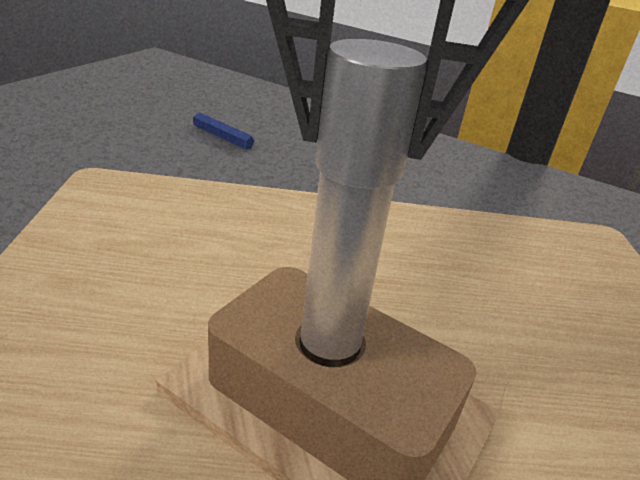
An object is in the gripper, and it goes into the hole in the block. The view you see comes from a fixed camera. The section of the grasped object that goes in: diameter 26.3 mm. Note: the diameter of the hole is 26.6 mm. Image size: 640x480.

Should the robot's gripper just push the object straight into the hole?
Yes. It's lined up and straight, so guide it straight in.
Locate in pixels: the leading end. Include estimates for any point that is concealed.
x=330, y=340
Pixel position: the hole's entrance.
x=330, y=340
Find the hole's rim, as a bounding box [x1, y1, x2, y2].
[299, 319, 361, 363]
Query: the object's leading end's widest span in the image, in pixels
52
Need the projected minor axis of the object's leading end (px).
36
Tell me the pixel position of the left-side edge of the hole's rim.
x=300, y=334
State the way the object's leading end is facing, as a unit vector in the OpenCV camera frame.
[-0.11, 0.82, 0.56]
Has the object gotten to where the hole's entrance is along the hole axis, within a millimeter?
Yes
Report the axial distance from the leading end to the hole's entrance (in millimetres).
0
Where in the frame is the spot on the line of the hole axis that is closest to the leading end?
x=330, y=340
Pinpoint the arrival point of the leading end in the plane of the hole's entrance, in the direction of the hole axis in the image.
x=330, y=340
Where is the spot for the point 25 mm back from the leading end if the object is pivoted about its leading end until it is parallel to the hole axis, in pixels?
x=338, y=295
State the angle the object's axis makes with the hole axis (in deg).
0
